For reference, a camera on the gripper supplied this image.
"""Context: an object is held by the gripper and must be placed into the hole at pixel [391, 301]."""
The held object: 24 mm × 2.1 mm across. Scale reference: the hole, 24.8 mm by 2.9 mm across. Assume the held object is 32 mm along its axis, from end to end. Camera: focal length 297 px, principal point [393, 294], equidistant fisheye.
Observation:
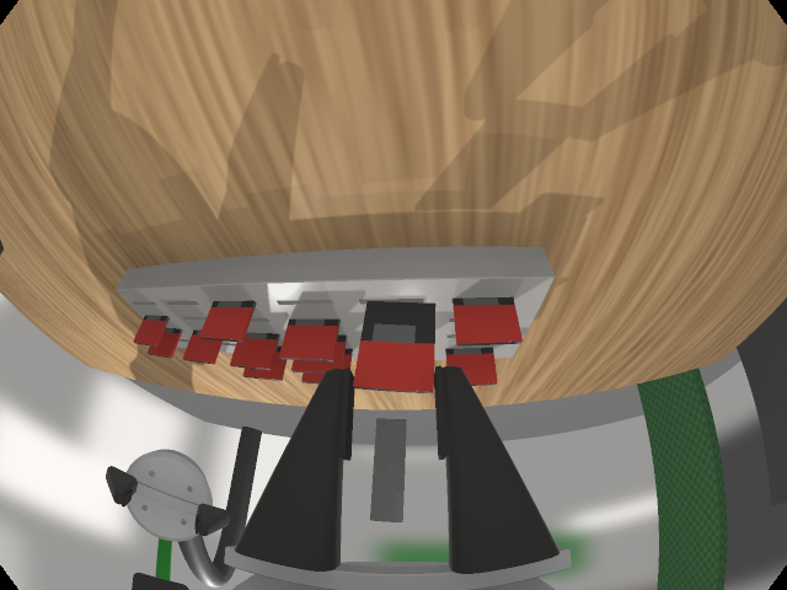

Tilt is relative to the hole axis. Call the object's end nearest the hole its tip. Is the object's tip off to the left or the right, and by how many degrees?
The right, 3°
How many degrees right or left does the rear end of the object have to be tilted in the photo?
3° right.
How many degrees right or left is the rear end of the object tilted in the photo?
3° left.
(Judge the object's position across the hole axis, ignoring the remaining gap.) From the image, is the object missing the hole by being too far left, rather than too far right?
No
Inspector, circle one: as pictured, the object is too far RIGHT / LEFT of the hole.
Right
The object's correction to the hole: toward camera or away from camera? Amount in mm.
Away from camera, 7.8 mm.
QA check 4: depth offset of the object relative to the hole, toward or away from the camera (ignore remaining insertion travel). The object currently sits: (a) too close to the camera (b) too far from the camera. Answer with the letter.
a
